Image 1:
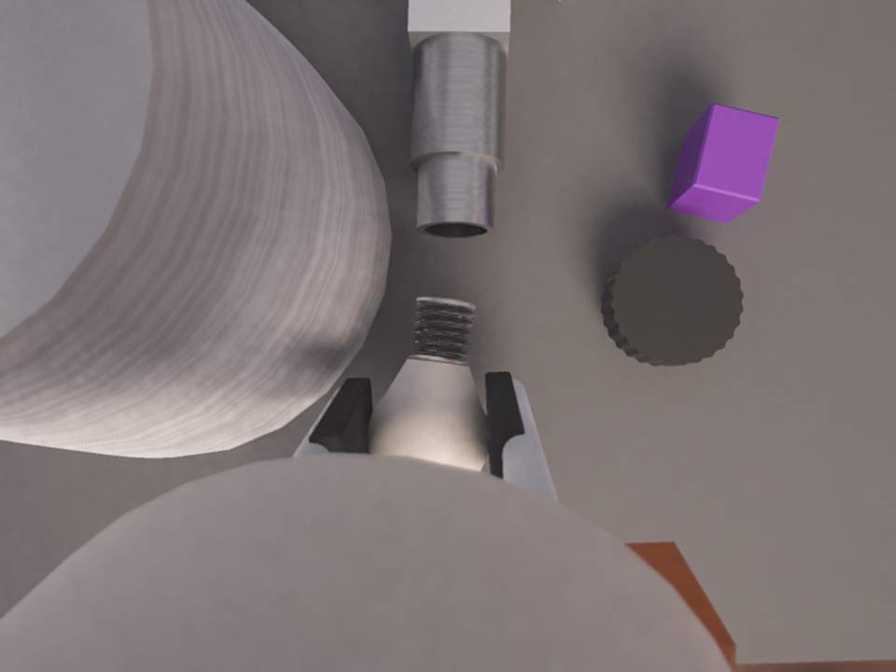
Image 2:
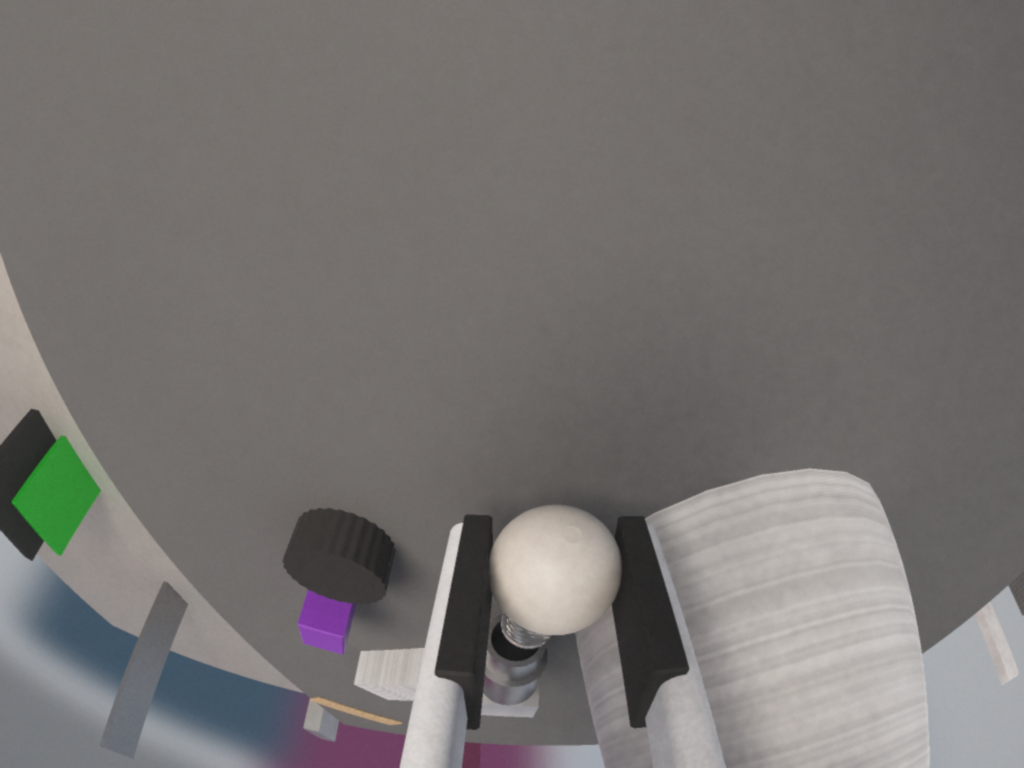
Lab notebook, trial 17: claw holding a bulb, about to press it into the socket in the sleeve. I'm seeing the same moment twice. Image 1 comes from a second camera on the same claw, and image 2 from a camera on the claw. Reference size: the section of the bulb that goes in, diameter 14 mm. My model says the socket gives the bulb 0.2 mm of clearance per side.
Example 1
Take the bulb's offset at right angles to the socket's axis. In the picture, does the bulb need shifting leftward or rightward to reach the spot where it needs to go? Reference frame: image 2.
It needs shifting leftward.
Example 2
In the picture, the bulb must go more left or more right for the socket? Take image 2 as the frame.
More left
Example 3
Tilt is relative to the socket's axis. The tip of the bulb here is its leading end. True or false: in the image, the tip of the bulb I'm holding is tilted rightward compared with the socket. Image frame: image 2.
False
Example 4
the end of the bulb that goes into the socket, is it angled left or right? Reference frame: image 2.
left
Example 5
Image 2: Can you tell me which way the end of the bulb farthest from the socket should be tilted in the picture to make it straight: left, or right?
Left
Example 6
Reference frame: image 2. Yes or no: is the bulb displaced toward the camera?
Yes
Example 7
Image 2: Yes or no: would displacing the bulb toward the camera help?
No
